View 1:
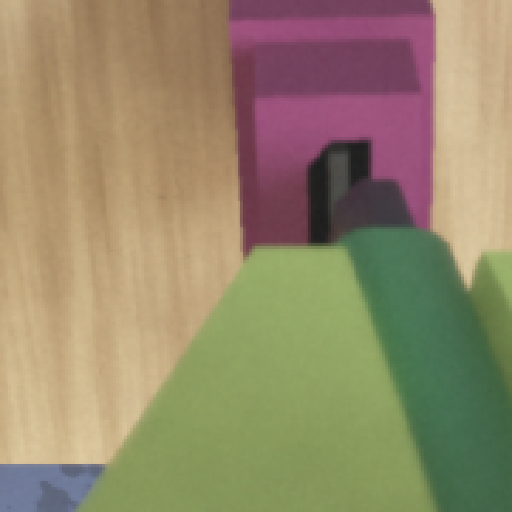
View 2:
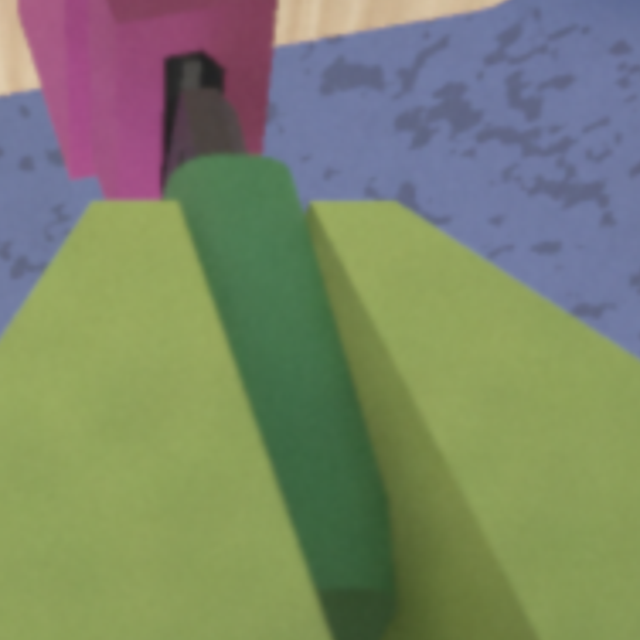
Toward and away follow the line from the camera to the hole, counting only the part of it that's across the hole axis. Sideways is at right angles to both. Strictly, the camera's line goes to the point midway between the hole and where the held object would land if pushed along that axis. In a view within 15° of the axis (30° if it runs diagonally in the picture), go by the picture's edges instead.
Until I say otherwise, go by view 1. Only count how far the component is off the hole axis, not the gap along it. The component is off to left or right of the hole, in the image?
Right

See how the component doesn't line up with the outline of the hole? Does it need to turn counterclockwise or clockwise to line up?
counterclockwise

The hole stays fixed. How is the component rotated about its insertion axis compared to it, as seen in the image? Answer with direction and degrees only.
clockwise 7 degrees

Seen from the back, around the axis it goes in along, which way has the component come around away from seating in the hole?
Clockwise

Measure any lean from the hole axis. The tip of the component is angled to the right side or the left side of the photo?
It is angled to the left side.

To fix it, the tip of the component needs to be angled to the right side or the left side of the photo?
It needs to be angled to the right side.
